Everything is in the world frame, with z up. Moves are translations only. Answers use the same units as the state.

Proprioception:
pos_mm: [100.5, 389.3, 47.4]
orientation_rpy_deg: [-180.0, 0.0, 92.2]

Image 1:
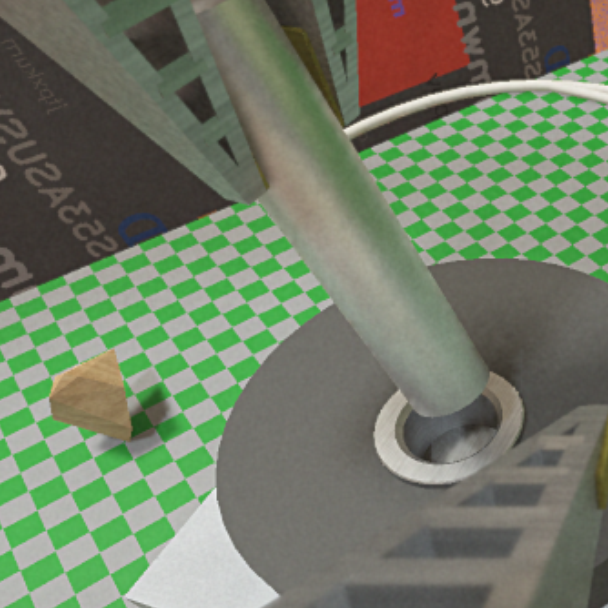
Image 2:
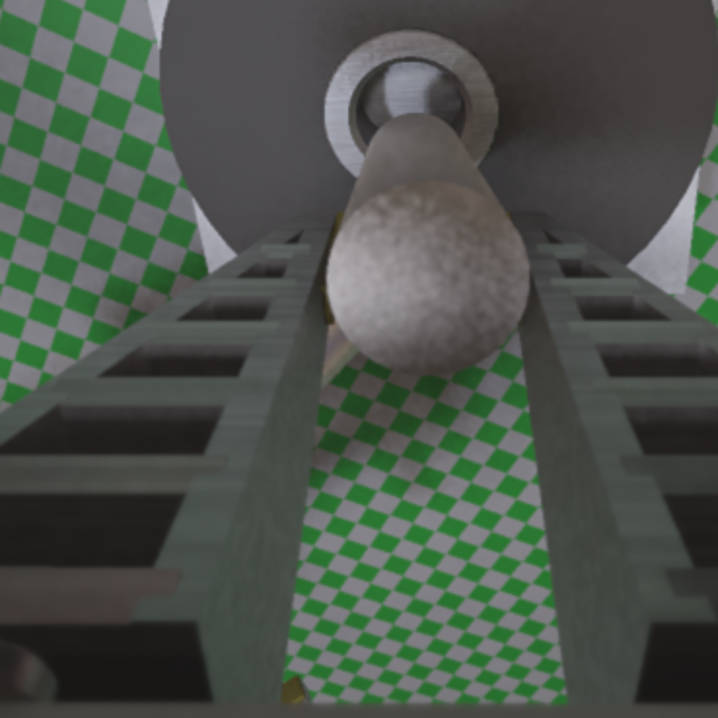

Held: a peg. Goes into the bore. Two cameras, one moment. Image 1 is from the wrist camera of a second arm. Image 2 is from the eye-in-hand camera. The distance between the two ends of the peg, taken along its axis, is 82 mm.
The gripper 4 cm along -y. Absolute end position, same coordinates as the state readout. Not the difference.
[100.5, 349.3, 47.4]
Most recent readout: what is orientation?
[-180.0, 0.0, 92.2]
